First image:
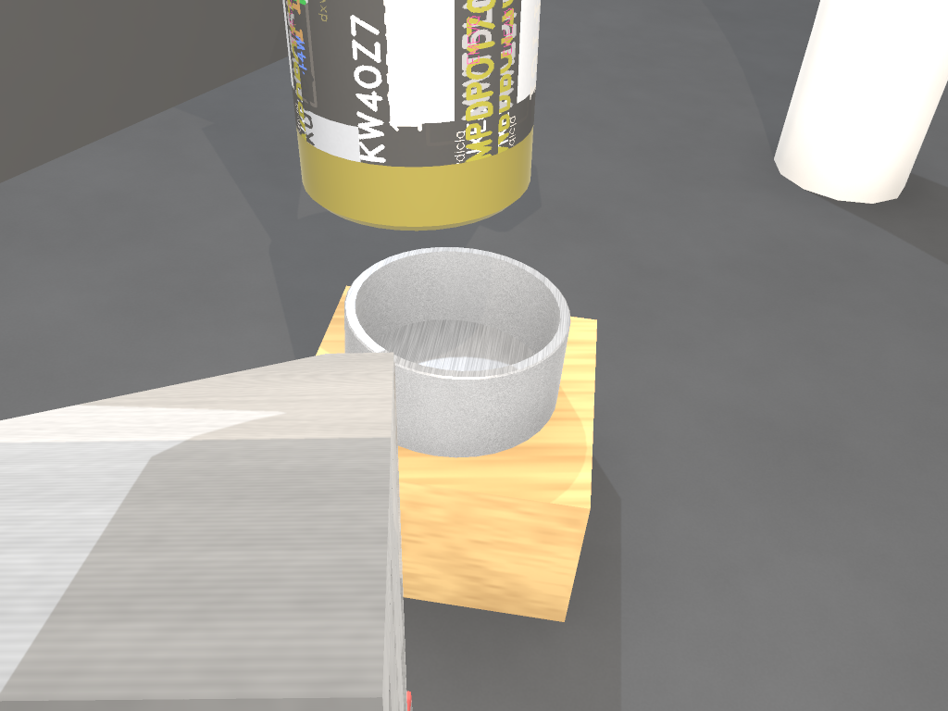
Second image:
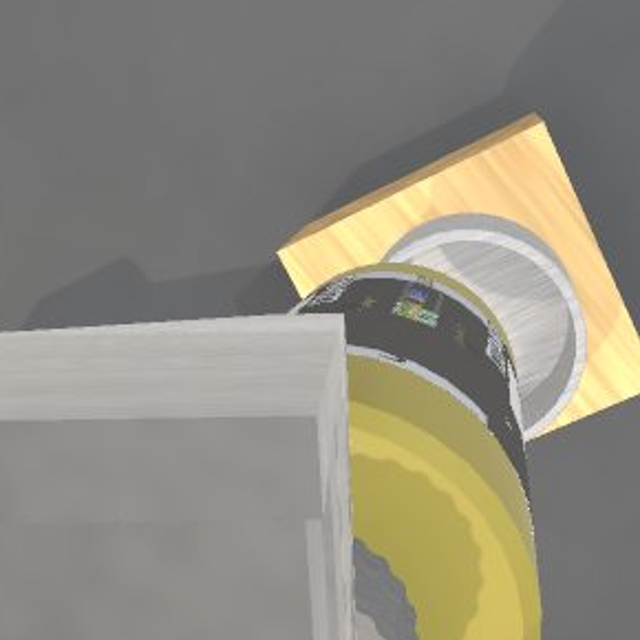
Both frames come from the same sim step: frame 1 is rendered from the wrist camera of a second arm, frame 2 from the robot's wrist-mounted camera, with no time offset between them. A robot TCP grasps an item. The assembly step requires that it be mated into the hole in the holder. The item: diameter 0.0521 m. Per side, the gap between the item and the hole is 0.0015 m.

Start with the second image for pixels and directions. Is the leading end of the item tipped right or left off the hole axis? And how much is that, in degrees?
right, 1 deg

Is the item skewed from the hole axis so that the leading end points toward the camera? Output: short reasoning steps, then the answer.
Leading end at (394, 382)
50 mm back along its center line: (362, 463)
If it were straight, that would be at (365, 484)
The difference has a component of 19.1 px toward the camera
At about 5.63 px/mm, that's 19.1 / 5.63 = 3.4 mm
Its tail end leans asin(3.4 / 50) = 4° that way, so its leading end points away from the camera
So: no

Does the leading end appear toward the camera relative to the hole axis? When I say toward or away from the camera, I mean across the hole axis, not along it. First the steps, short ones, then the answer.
The second image: leading end at (394, 382), hole at (468, 346)
The first image: leading end at (417, 180), hole at (458, 305)
Let g be the gap along the axis, d the offset away from the second image's camera, and s the offset to the right in the second image
s ≈ -15.5 mm
In the second image it looks 8.6 mm out along the axis: 0.29 g + 0.95 d + 0.11 s = 8.6
In the first image it looks 28.0 mm out along the axis: 0.82 g - 0.38 d + 0.43 s = 28.0
Solving: g = 41.4 mm, d = -1.8 mm
So: yes

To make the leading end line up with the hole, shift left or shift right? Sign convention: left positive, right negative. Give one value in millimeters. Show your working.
Leading end at (394, 382), hole at (468, 346)
Gap along the axis ≈ 41.4 mm
Pushed straight in, it lands at (410, 328)
Its miss has a component of 60.4 px left
Scale that way ≈ 3.9 px/mm
Offset = 60.4 / 3.9 = 15.5 mm
So: -15.5
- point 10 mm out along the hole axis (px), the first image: (460, 274)
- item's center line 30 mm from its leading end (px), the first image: (414, 49)
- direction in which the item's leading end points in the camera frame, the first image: [-0.01, 0.81, 0.59]
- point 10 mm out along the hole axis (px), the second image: (467, 358)
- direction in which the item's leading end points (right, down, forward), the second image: [0.07, -0.23, 0.97]
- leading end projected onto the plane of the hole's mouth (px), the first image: (411, 325)

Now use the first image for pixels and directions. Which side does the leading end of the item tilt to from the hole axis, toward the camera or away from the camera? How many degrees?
toward, 2 deg
